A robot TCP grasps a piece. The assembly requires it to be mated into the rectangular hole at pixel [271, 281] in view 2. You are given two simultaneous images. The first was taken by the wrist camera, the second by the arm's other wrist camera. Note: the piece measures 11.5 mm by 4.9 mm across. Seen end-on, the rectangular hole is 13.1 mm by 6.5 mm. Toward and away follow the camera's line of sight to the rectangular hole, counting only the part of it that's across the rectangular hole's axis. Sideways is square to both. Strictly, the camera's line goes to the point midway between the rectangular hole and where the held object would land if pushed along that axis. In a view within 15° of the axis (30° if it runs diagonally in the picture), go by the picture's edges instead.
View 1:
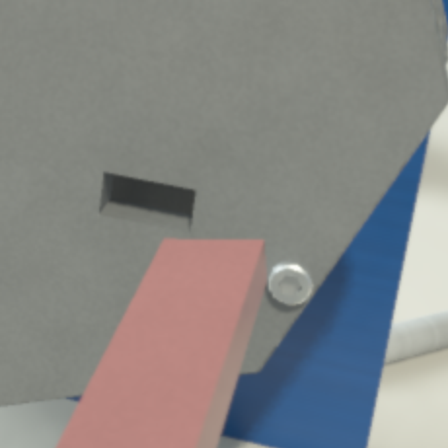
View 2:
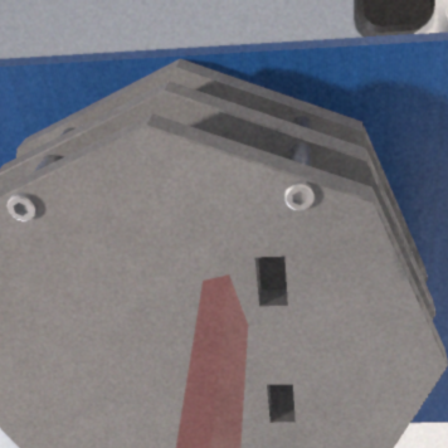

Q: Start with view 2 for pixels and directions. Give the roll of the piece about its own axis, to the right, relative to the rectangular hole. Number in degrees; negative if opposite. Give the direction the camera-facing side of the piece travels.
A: -12
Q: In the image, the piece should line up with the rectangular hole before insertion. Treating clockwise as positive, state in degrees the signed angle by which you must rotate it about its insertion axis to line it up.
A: +12°
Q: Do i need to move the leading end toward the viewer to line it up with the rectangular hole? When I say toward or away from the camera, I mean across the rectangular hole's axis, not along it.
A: No
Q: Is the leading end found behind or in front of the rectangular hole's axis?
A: In front
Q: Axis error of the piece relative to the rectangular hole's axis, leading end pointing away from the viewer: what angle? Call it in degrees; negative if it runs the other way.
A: 0
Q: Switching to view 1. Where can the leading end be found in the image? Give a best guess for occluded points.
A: (215, 257)
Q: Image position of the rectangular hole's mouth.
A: (146, 202)
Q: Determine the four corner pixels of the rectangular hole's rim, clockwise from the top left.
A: (103, 171), (196, 190), (190, 233), (98, 215)
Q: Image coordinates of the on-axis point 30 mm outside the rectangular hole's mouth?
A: (87, 296)
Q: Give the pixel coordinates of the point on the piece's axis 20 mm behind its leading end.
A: (179, 346)
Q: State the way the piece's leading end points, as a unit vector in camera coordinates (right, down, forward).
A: [0.25, -0.30, 0.92]
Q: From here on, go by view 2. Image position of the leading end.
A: (226, 301)
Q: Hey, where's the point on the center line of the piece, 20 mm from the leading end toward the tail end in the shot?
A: (218, 375)
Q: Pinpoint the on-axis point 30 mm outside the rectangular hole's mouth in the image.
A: (264, 371)
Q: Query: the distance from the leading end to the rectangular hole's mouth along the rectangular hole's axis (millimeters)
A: 26.1
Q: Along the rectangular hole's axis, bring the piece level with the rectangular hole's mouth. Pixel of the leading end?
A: (238, 229)
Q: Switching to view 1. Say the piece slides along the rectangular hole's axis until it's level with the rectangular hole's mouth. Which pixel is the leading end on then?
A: (249, 179)
